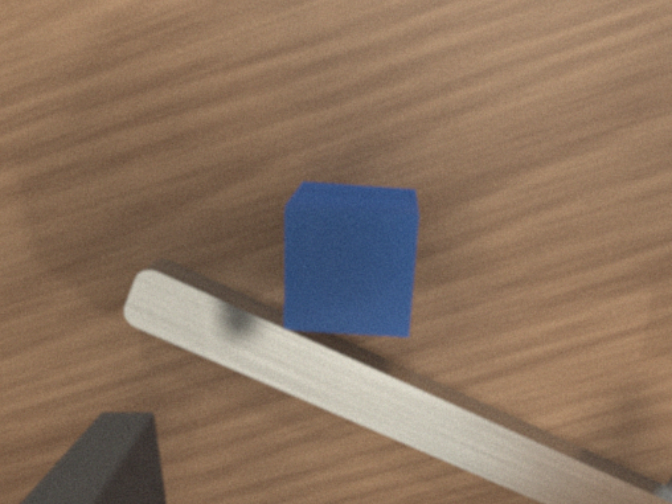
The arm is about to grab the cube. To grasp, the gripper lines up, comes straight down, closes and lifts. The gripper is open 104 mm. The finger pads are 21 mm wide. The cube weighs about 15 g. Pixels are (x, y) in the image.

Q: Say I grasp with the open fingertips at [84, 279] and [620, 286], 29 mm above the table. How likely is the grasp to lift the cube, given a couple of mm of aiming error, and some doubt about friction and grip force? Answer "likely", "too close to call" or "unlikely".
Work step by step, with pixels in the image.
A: Way in: clear.
Between the pads: nothing. They close 3 mm short of it.
Answer: unlikely
